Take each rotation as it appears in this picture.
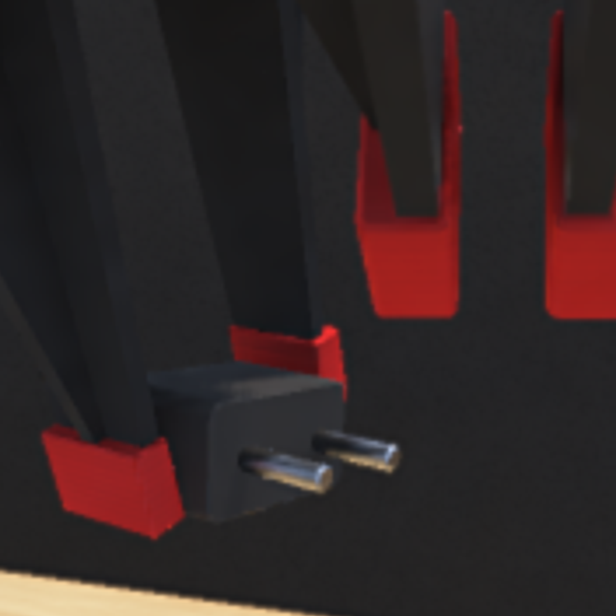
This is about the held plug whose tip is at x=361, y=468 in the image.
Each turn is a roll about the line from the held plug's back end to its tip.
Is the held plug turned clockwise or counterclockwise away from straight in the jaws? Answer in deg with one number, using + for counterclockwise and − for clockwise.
-18
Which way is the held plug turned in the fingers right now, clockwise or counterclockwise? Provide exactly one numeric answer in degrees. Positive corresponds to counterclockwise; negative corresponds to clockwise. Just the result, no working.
-18
